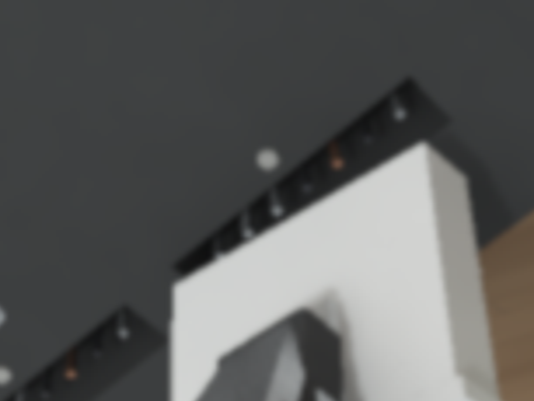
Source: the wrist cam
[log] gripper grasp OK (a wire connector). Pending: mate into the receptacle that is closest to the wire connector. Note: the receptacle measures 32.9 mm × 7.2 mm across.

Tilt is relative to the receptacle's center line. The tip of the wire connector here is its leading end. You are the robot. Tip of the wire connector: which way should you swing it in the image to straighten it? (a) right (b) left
b

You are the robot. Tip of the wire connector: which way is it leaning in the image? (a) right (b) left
a

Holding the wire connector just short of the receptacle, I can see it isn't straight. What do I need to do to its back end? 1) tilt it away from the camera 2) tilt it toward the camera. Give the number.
2

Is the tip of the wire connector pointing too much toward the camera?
Yes

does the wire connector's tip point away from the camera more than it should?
no
